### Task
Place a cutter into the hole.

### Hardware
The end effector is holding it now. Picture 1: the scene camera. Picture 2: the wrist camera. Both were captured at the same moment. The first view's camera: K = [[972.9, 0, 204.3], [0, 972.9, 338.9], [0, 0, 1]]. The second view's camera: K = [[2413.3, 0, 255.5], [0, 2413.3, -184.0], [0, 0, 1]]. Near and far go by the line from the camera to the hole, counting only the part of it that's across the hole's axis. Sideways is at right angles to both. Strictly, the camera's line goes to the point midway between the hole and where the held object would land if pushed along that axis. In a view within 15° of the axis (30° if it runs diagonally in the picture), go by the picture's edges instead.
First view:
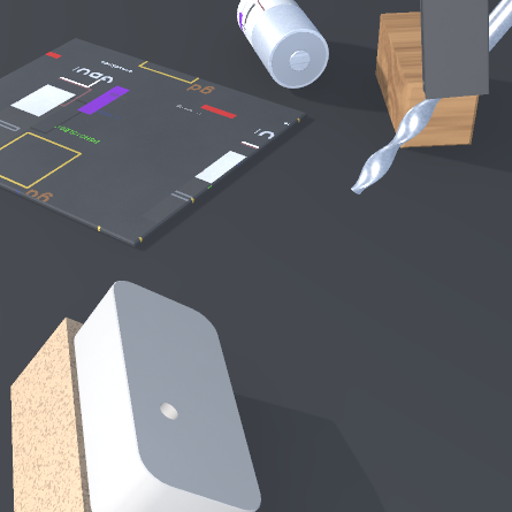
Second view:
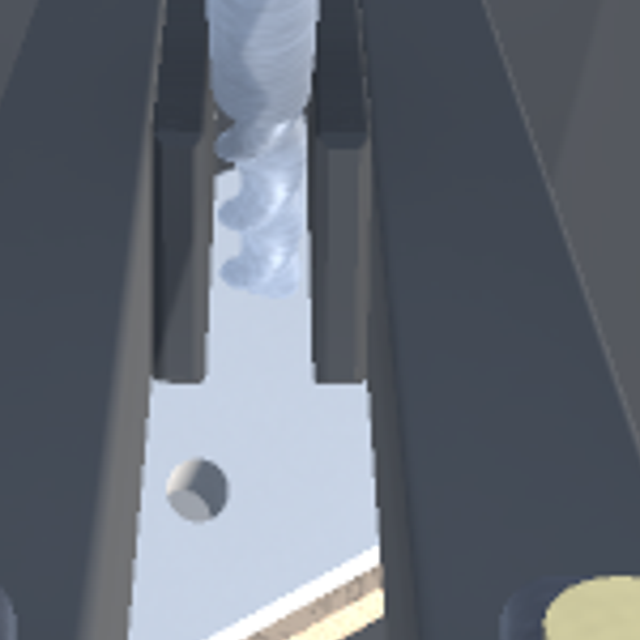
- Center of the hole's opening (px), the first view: [168, 410]
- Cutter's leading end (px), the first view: [355, 191]
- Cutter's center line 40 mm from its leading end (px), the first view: [493, 28]
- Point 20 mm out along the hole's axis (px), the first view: [217, 353]
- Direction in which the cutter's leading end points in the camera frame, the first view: [-0.59, 0.71, 0.37]
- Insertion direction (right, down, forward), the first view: [-0.56, 0.68, 0.47]
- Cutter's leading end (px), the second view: [260, 277]
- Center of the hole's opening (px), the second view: [197, 490]
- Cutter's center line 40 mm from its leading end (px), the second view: [262, 27]
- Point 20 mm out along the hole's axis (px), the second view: [222, 443]
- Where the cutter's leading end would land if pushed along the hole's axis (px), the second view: [164, 486]
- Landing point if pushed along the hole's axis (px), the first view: [172, 405]

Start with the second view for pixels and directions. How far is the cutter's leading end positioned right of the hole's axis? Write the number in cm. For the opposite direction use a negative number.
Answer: -0.28

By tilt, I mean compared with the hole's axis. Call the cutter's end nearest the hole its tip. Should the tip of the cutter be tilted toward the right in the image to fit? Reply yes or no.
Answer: no

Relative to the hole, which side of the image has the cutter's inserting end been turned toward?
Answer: Right

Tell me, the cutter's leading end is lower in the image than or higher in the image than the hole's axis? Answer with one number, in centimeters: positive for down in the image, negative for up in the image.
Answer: -0.02

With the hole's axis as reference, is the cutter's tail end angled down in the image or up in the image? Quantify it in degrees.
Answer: Up, 1°

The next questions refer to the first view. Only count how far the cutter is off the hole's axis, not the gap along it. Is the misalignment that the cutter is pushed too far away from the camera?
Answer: Yes
